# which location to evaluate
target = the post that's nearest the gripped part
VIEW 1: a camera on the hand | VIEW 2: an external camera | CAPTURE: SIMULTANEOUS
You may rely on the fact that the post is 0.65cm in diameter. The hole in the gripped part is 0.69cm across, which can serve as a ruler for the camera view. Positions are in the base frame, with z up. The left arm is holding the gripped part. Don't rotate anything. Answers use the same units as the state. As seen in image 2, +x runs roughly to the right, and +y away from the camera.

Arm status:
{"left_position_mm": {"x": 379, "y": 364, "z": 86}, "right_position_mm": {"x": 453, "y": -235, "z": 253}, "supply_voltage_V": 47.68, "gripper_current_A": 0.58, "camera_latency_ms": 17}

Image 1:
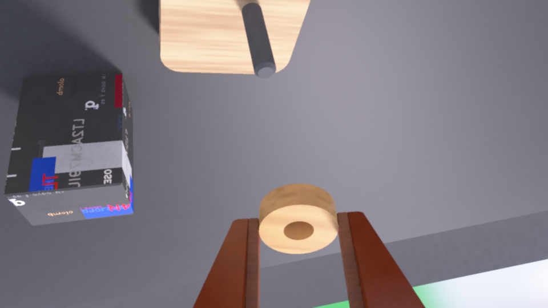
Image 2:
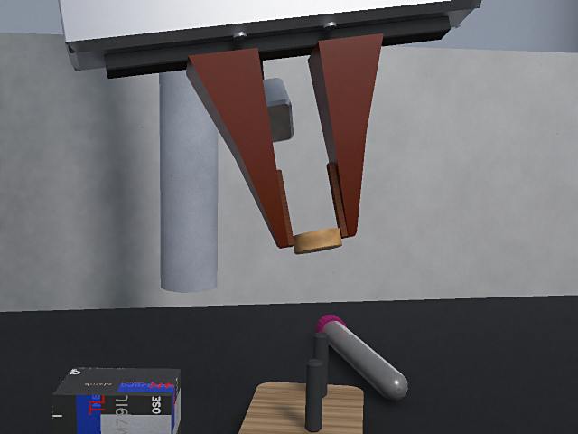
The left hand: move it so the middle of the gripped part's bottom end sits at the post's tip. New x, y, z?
{"x": 379, "y": 365, "z": 43}
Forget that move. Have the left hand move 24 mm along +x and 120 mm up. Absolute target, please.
{"x": 403, "y": 364, "z": 206}
